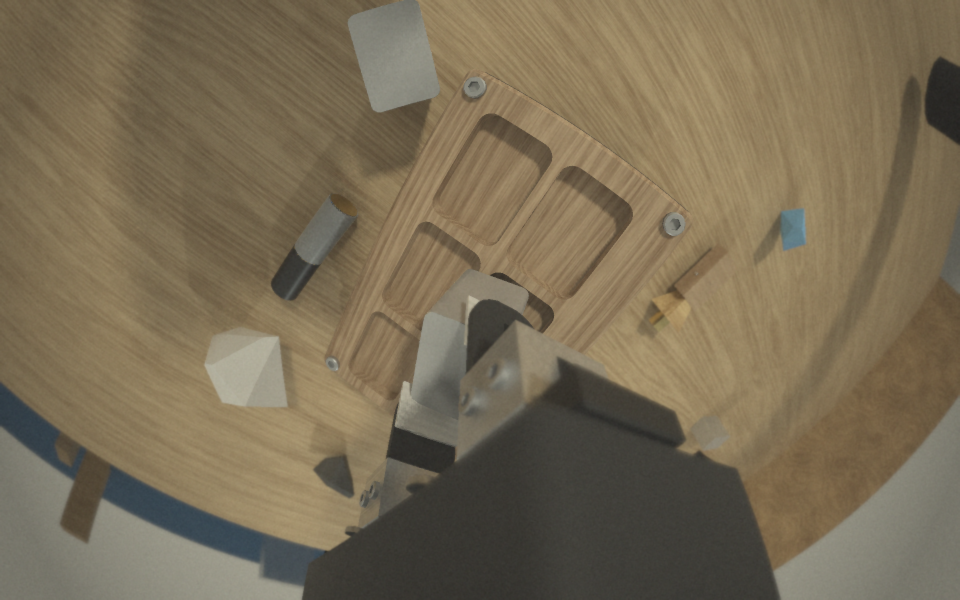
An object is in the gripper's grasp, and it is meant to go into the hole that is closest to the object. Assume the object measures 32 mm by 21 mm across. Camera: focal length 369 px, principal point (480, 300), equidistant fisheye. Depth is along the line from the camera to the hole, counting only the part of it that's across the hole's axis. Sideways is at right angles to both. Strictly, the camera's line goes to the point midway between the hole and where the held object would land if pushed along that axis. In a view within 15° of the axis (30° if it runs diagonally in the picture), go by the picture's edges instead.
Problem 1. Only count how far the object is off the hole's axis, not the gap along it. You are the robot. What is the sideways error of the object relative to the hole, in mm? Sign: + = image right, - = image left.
-4.8 mm

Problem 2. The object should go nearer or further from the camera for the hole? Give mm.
Further, 1.6 mm.

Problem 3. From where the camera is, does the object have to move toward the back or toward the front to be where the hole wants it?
back

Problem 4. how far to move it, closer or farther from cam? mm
farther, 1.6 mm

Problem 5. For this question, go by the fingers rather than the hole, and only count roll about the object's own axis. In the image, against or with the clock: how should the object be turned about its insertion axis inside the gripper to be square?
with the clock

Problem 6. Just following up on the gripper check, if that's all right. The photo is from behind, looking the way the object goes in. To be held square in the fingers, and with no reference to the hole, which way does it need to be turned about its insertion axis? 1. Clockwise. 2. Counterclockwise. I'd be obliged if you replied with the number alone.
1

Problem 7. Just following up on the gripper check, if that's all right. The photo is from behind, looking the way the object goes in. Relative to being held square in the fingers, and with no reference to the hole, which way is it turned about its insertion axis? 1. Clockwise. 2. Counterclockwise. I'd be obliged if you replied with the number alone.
2

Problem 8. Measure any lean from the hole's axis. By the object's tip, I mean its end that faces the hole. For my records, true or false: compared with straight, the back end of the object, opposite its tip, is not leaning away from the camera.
False

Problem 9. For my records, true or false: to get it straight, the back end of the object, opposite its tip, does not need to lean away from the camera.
True

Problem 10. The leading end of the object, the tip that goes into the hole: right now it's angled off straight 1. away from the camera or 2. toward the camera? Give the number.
2

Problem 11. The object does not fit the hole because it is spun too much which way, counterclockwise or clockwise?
counterclockwise

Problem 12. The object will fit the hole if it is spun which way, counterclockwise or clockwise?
clockwise

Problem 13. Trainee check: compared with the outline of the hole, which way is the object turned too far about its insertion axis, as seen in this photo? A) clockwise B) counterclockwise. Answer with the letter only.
B
